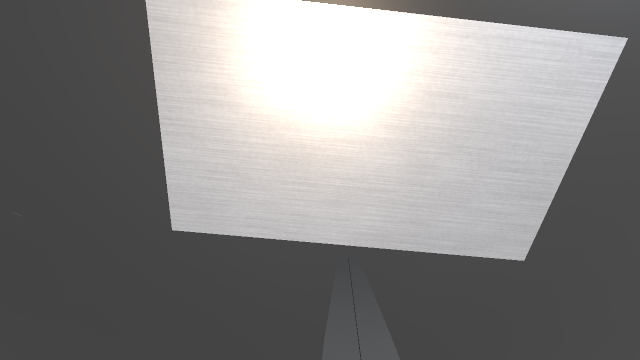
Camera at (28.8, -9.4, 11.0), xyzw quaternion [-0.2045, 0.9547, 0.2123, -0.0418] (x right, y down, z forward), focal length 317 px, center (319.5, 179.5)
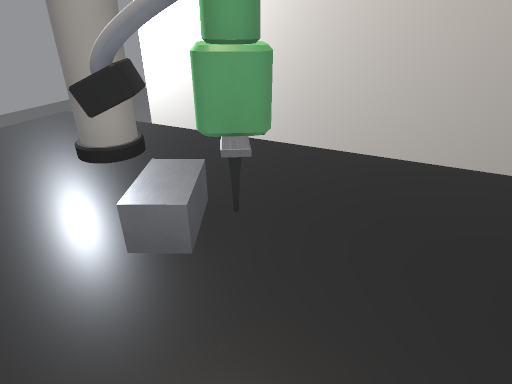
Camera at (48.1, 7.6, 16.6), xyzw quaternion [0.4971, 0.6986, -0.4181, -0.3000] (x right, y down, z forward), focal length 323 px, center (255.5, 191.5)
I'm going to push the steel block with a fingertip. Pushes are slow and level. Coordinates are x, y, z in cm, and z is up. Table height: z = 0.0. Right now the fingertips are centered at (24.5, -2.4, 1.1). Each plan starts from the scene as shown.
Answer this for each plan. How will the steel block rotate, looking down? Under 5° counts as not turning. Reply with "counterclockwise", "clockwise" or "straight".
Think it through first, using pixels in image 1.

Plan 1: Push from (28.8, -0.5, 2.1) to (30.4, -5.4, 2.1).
Center of mass: (358, 120)
Path: (220, 277) to (214, 144)
Looking along the push, its line passes 4.1 cm left of the center of mass.
Pushing on the left turns it clockwise.
Answer: clockwise

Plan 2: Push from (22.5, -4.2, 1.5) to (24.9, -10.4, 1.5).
Center of mass: (358, 120)
Path: (419, 252) to (461, 58)
Looking along the push, its line passes 2.8 cm right of the center of mass.
Pushing on the right turns it counterclockwise.
Answer: counterclockwise

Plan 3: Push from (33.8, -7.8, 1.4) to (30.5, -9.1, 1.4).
Center of mass: (358, 120)
Path: (129, 7) to (260, 13)
Looking along the push, its line passes 2.6 cm left of the center of mass.
Pushing on the left turns it clockwise.
Answer: clockwise
